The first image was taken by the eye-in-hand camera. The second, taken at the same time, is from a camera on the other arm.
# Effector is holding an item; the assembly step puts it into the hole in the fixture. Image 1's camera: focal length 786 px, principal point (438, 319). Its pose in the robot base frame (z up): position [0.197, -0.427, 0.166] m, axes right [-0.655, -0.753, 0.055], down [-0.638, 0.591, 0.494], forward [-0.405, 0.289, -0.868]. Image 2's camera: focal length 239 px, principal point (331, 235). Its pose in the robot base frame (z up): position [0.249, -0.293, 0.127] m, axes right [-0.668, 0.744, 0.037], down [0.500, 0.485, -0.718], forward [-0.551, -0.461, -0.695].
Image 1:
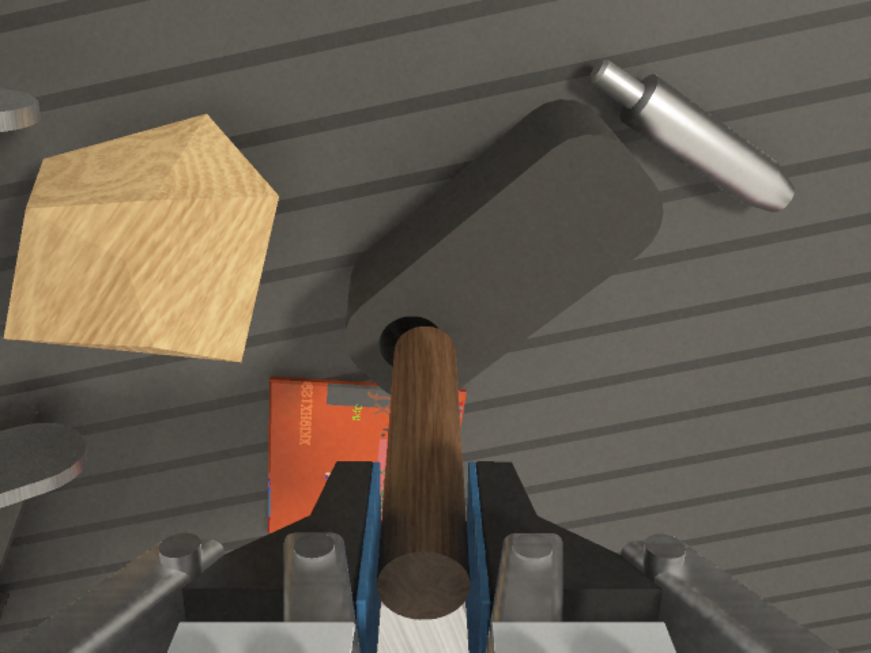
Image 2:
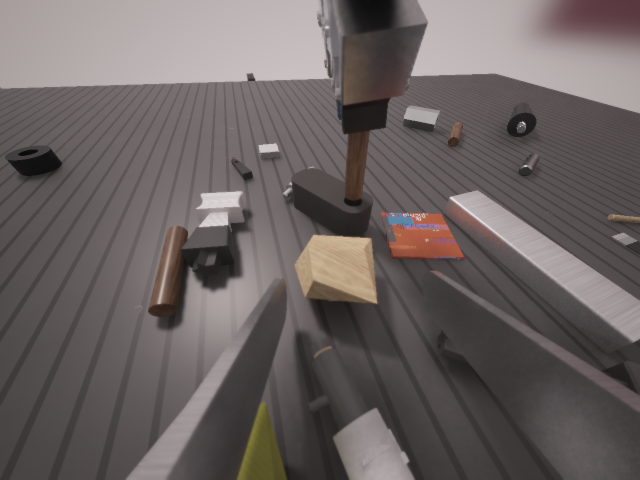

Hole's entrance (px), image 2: (353, 200)
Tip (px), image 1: (425, 353)
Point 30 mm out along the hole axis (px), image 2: (357, 162)
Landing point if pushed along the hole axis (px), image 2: (352, 198)
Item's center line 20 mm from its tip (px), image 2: (355, 170)
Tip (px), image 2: (353, 194)

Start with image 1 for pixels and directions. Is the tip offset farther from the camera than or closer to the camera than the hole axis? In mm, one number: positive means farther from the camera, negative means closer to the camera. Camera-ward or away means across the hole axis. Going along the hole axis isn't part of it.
0.3

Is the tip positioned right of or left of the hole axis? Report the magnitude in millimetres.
2.7 mm right
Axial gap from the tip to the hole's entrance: 3.4 mm
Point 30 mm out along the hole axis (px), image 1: (415, 433)
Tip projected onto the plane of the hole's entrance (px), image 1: (424, 344)

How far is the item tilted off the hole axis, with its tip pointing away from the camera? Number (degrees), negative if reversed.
2.1

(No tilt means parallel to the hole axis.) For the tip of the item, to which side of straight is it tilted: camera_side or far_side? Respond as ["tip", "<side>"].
["tip", "far_side"]
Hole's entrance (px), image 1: (411, 344)
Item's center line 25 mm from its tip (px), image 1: (424, 424)
